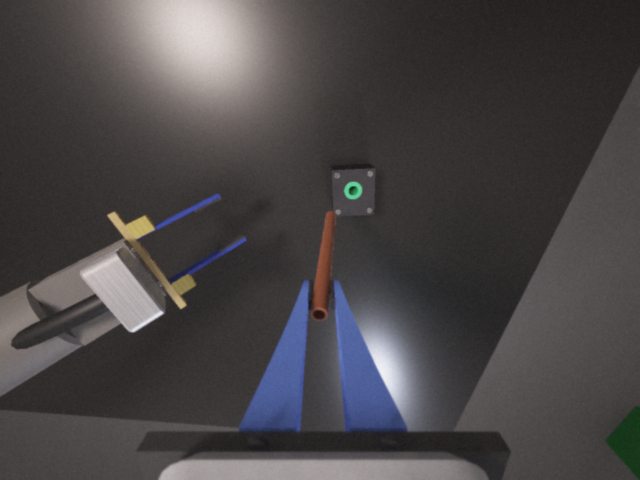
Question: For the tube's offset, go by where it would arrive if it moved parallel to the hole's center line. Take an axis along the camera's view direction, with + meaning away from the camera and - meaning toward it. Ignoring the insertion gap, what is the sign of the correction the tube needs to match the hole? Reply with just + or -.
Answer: -
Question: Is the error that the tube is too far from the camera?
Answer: Yes
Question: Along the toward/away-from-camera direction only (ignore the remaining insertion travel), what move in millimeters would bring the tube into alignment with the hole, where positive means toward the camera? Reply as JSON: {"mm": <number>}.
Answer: {"mm": 7.1}
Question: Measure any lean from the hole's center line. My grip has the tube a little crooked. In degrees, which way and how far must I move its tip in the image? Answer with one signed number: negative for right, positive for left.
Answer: 6°
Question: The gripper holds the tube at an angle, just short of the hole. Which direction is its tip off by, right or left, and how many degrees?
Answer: Right, 6 degrees
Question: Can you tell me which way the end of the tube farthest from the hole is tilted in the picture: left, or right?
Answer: Left
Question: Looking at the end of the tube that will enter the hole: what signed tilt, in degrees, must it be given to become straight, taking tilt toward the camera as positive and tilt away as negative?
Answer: -3°
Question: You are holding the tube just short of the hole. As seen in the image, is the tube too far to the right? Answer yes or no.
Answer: No
